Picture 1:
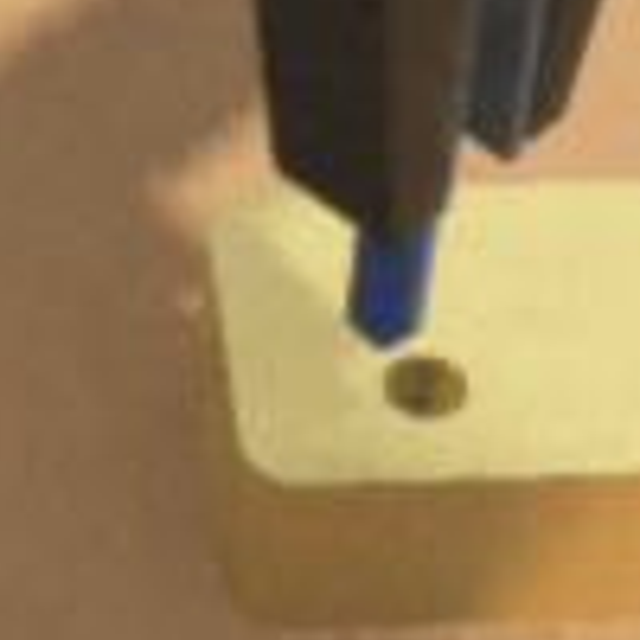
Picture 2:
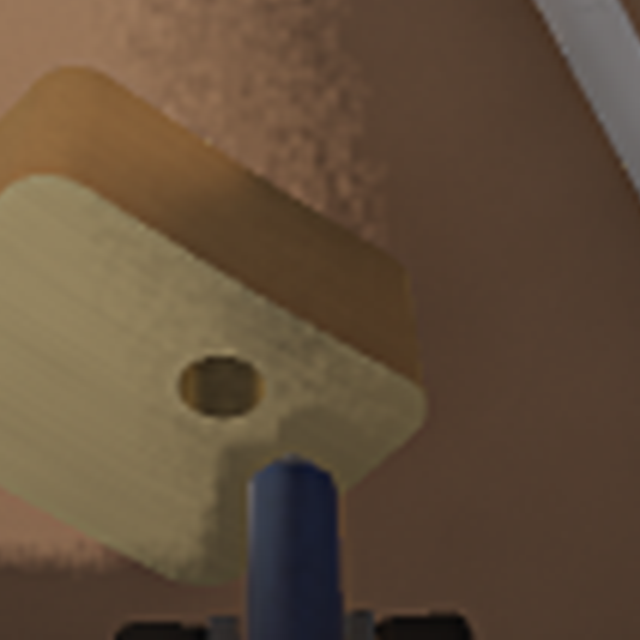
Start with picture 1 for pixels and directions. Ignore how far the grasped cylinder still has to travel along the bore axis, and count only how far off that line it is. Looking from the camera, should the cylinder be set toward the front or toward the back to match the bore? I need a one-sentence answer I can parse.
It should be set toward the back.
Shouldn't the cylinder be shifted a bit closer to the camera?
No
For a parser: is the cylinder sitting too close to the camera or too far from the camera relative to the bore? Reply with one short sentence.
It is too close to the camera.
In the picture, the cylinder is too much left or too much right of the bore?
Too much left
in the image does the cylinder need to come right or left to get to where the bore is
right
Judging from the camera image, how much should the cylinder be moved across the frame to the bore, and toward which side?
3.7 mm toward the right
